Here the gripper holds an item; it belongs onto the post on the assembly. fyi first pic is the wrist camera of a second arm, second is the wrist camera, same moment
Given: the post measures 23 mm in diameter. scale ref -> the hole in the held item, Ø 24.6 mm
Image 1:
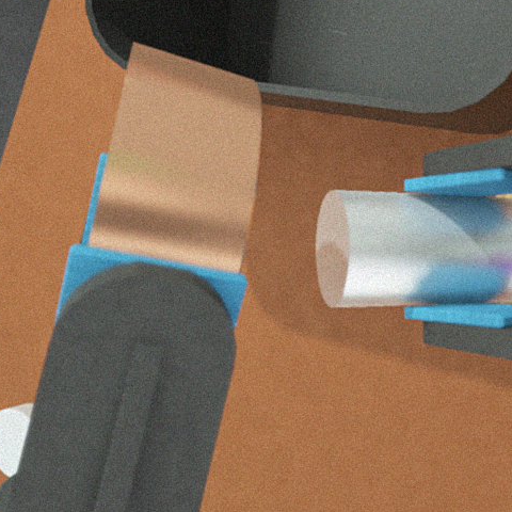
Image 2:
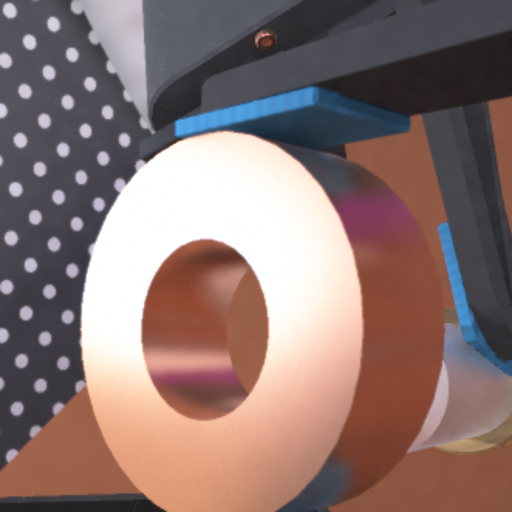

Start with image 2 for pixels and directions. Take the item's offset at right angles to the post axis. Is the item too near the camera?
No

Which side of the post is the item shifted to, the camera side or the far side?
The far side, 4.9 mm.

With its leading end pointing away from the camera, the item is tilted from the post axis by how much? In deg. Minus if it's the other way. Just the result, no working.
-12

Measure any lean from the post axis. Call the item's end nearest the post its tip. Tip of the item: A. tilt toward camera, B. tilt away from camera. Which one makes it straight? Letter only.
B
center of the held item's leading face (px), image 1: [214, 236]
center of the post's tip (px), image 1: [331, 248]
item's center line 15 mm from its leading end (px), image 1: [118, 217]
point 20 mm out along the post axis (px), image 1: [226, 248]
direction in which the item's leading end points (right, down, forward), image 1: [0.88, 0.19, 0.43]
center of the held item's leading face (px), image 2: [286, 330]
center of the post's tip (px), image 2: [380, 386]
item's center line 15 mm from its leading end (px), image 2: [216, 329]
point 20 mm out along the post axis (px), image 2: [327, 390]
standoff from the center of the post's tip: 23.2 mm
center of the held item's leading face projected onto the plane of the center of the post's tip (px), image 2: [352, 333]
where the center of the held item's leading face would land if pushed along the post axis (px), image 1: [347, 238]

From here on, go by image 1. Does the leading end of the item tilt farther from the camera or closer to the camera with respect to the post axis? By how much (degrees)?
farther, 3°

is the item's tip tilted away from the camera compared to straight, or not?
yes
